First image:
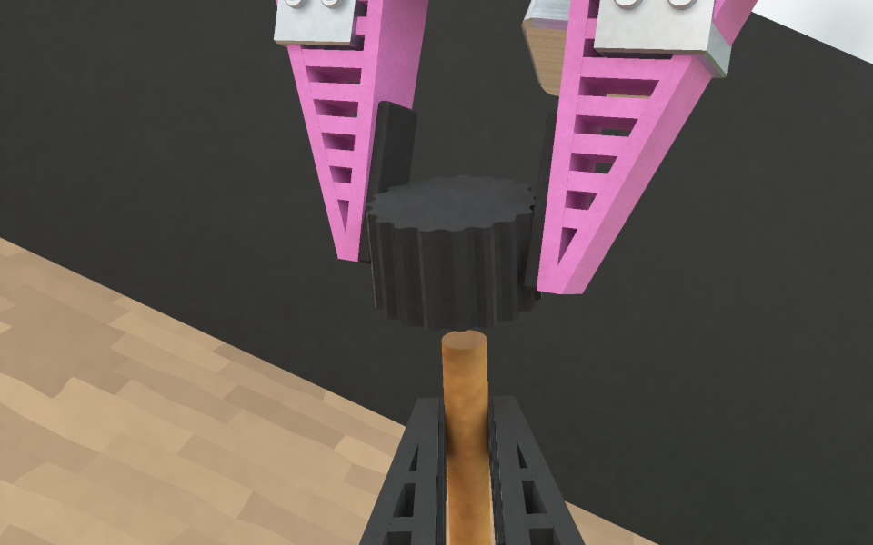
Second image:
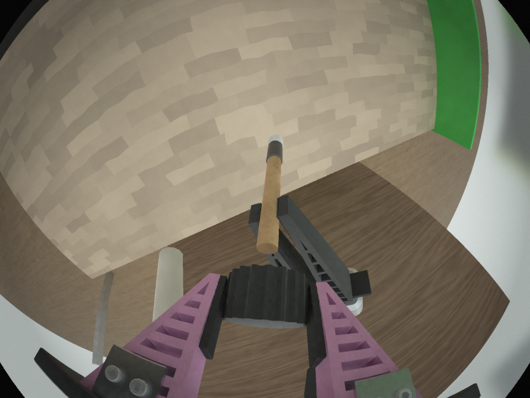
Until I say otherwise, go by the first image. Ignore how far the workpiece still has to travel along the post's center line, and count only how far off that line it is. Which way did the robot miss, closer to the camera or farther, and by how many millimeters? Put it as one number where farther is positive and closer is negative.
-4.6 mm

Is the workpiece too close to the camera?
Yes.

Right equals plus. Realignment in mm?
0.9 mm

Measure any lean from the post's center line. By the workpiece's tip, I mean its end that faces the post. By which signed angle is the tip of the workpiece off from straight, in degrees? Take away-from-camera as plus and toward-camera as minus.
+2.1°

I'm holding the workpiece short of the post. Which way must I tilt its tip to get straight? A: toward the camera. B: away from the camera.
A
